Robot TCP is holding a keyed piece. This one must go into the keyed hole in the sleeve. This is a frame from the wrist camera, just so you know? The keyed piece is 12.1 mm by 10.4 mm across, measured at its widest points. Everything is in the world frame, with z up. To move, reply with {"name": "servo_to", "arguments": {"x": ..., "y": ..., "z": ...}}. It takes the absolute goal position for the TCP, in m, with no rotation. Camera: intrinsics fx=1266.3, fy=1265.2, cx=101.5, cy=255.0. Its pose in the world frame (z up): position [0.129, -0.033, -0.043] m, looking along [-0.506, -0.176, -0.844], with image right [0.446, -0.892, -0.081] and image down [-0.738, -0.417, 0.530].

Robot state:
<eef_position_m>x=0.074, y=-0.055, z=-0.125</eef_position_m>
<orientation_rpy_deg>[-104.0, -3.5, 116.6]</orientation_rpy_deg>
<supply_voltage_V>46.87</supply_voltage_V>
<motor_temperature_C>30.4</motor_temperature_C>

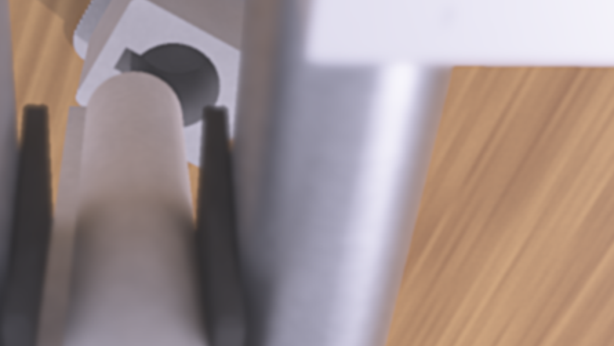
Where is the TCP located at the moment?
x=0.074, y=-0.055, z=-0.125
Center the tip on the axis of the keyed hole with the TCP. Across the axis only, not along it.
{"name": "servo_to", "arguments": {"x": 0.075, "y": -0.059, "z": -0.125}}
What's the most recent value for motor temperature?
30.4 C
